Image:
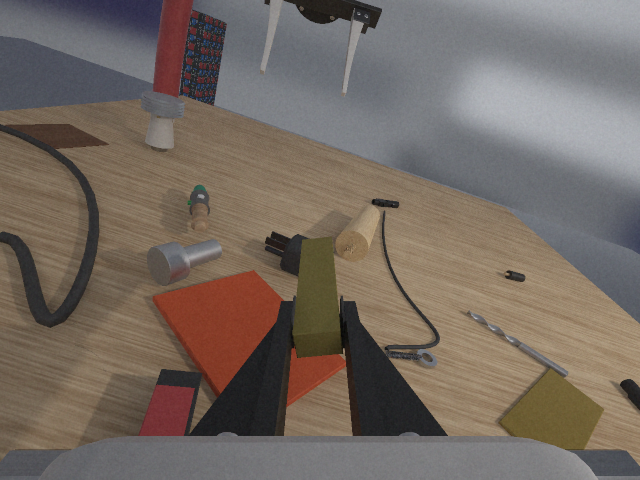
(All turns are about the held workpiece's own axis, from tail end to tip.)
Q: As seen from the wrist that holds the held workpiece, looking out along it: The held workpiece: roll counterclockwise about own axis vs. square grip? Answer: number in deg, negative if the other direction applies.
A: +7
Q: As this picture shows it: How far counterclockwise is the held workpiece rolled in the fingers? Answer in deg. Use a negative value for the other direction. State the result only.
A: +7
